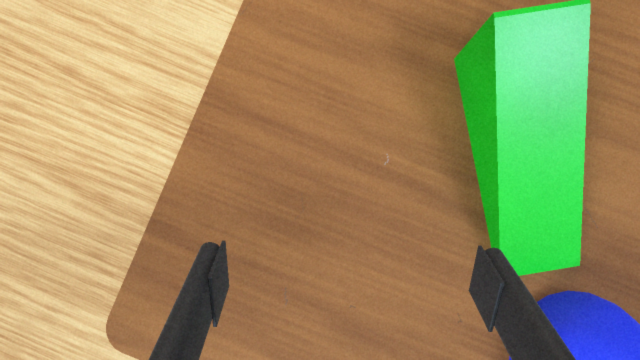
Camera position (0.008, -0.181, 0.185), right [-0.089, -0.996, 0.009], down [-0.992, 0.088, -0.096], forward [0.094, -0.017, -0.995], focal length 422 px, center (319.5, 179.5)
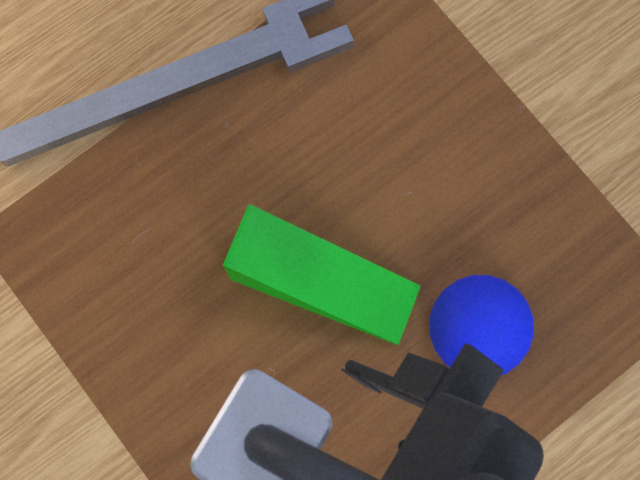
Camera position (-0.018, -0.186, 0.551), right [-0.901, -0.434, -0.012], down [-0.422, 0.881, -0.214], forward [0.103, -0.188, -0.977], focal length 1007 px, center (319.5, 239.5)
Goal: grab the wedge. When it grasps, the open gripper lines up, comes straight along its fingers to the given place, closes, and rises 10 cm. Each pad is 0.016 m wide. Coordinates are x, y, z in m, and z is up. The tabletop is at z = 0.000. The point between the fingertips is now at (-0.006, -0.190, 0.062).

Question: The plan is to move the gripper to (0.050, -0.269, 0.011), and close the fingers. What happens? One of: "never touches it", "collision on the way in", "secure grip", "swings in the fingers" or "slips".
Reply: secure grip
